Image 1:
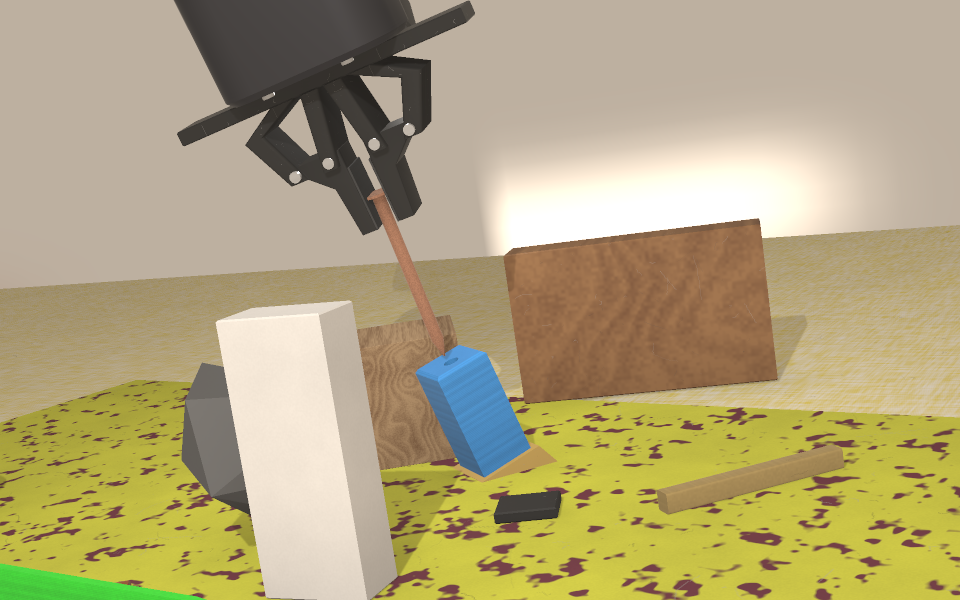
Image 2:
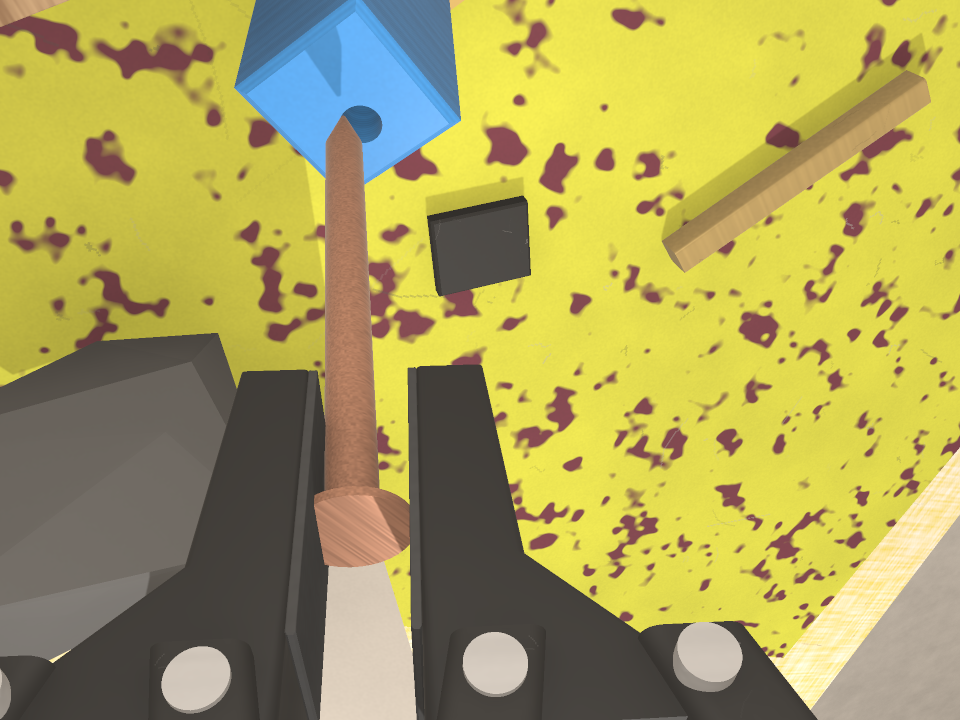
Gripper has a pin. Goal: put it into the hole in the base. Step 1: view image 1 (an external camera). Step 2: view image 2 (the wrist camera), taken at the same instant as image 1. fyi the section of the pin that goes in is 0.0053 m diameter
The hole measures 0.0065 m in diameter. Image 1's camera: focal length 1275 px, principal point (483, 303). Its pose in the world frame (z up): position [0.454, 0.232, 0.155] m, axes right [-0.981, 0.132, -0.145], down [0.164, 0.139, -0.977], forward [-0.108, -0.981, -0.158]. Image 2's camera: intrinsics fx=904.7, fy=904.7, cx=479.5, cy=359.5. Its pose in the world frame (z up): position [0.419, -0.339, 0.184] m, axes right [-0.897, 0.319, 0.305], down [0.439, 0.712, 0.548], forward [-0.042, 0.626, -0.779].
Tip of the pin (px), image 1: (444, 355)
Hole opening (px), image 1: (451, 361)
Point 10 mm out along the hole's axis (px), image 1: (441, 340)
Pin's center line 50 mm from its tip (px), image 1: (399, 246)
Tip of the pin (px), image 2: (343, 117)
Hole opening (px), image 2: (361, 124)
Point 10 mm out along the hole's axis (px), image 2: (359, 160)
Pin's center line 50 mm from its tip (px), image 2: (348, 351)
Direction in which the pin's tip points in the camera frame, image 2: [-0.12, -0.71, 0.70]
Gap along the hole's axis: 2.6 mm
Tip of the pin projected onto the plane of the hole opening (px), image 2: (343, 109)
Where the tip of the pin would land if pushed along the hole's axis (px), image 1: (447, 360)
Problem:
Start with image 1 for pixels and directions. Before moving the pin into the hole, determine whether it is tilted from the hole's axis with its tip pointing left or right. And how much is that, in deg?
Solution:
Left, 3°
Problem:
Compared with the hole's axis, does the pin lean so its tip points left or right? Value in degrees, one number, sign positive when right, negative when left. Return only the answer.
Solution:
-3
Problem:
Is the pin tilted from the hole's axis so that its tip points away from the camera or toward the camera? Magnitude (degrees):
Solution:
Away, 1°
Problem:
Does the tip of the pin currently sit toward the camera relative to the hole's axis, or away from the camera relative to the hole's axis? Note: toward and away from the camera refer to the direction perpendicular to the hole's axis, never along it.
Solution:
Away
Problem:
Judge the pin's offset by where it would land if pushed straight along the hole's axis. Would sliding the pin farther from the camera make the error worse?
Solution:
Yes
